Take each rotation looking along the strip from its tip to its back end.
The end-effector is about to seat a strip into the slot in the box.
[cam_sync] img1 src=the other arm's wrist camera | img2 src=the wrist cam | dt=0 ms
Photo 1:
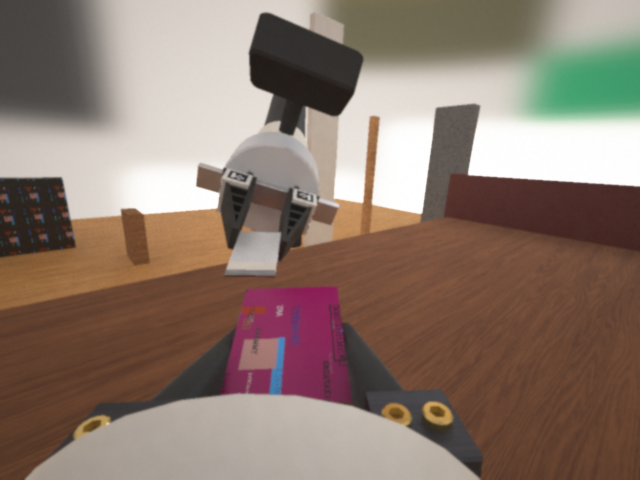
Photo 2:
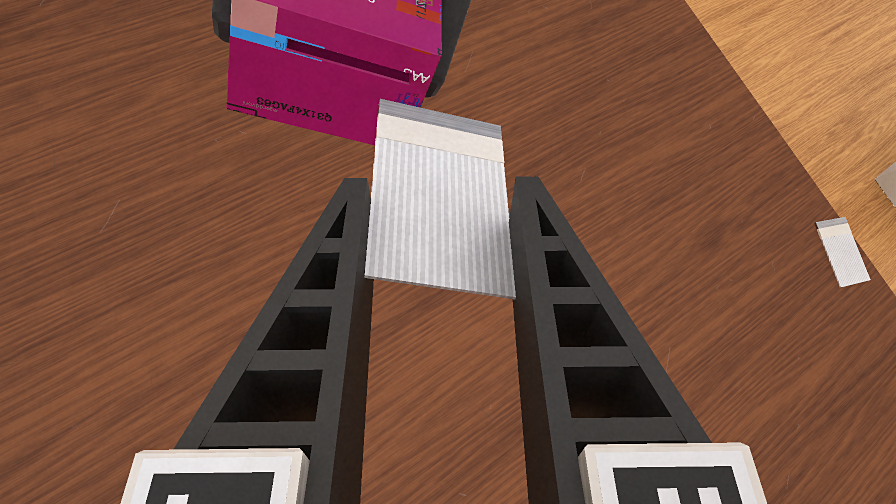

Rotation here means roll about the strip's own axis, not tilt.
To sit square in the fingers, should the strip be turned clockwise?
Yes
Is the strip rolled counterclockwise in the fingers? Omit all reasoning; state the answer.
Yes
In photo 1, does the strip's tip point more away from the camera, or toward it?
Toward
